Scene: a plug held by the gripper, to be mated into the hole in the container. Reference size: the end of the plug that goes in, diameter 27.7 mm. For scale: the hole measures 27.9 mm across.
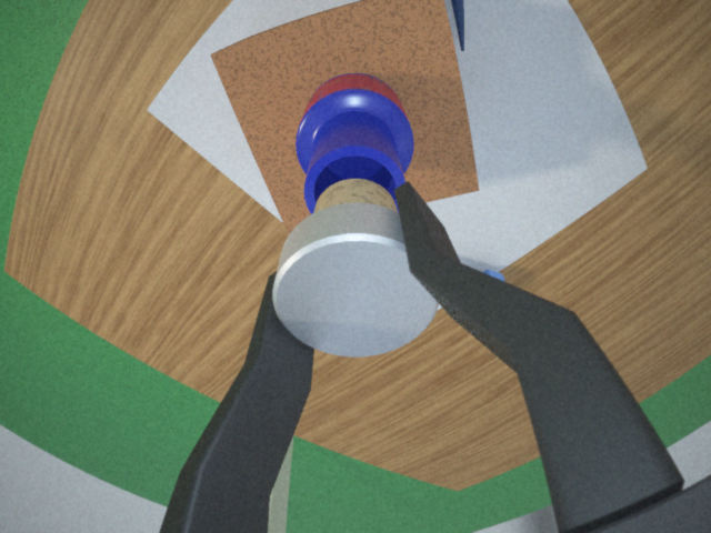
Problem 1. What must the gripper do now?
It's lined up and straight, so push it straight in.
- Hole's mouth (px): (355, 193)
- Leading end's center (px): (355, 215)
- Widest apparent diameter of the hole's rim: 82 px
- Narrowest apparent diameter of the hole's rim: 72 px
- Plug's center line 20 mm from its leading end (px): (356, 254)
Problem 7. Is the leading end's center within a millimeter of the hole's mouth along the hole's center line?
No
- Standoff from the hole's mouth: 14.2 mm
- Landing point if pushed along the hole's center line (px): (355, 194)
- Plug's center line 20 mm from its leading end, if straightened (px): (355, 254)
